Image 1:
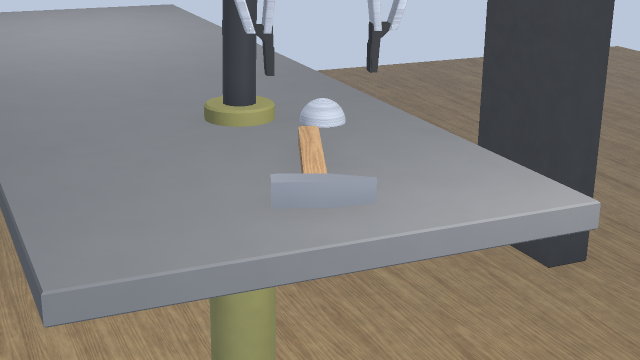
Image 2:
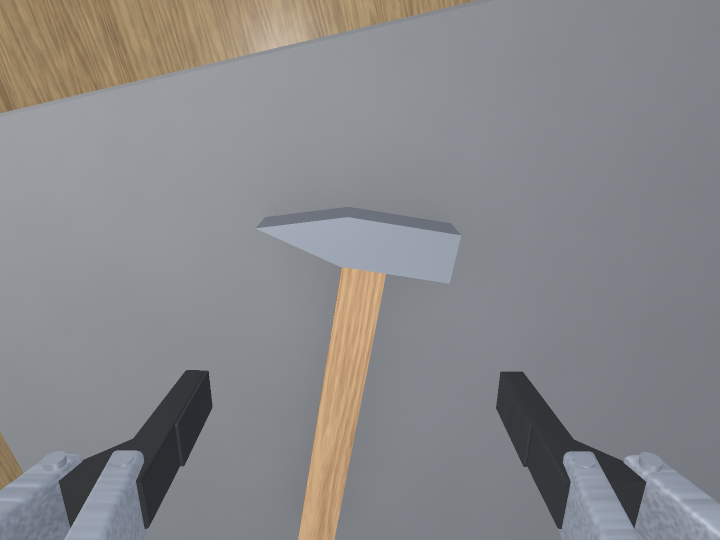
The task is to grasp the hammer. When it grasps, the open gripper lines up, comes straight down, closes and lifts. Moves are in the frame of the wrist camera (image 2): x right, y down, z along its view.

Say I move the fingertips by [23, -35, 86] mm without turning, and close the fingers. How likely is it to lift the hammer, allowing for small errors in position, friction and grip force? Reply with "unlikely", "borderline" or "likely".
unlikely

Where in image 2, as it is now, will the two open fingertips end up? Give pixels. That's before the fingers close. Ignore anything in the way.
[311, 275] and [492, 276]

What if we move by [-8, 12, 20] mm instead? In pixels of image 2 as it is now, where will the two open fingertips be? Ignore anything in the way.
[205, 409] and [458, 409]

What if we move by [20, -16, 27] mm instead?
[288, 327] and [529, 328]
